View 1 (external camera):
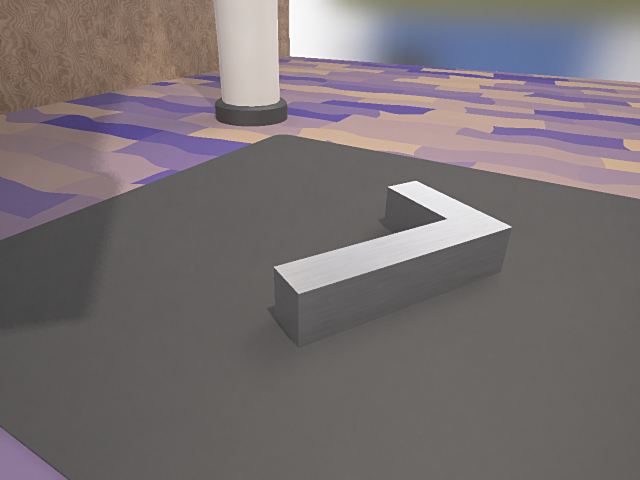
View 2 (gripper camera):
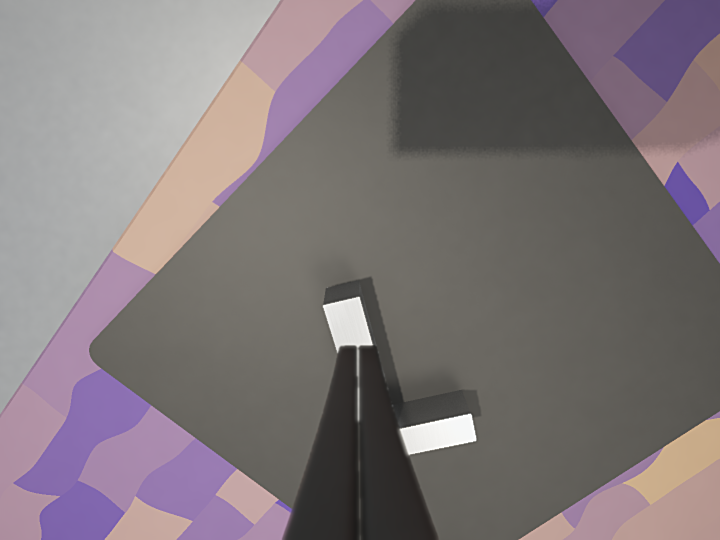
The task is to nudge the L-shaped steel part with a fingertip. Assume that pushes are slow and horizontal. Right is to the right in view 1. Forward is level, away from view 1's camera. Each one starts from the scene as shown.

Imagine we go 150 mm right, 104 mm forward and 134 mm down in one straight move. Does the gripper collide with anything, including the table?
No

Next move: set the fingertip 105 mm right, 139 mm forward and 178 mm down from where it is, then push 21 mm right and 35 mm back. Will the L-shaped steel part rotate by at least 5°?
Yes.

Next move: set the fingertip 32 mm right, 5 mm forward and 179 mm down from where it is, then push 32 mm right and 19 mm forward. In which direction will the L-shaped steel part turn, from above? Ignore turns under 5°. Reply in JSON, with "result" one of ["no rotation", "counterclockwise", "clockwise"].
{"result": "no rotation"}

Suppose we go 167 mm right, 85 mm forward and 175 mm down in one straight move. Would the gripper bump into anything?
Yes.

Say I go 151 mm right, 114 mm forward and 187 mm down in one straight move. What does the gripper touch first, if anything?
The L-shaped steel part

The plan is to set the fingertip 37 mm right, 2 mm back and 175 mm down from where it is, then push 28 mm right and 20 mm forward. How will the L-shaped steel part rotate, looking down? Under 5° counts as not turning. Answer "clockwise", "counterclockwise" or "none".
none

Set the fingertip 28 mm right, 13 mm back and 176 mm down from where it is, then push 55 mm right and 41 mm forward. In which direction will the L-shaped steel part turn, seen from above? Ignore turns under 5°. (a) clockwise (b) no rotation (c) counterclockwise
b

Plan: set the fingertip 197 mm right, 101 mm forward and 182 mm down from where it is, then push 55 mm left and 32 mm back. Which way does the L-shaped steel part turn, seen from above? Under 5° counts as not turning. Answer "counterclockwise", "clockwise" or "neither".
neither

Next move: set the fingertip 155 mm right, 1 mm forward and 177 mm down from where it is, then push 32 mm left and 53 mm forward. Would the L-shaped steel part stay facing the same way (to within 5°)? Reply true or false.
true

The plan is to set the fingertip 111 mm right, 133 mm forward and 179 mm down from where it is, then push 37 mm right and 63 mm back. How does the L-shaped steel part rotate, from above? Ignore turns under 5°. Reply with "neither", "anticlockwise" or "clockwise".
clockwise
